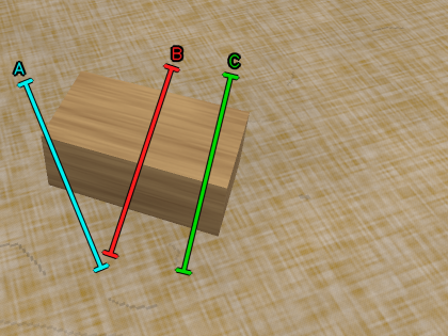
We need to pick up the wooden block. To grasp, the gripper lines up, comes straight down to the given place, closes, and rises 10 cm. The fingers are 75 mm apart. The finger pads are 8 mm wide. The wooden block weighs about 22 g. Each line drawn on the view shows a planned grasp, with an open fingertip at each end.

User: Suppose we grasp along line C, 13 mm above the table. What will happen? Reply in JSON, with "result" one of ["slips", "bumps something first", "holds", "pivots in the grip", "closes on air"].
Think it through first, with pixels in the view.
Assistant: Open fingertips: [183, 271] and [230, 76]
Way in: clear.
The fingers overlap it by 10 mm from their tips.
Width at the pads: 29 mm
Once gripped, the pads press on it head-on.
Weight: about 22 g
Center of mass: [146, 149], 20 mm horizontally from the middle of where it's gripped
The pads can hold that.
Answer: {"result": "holds"}
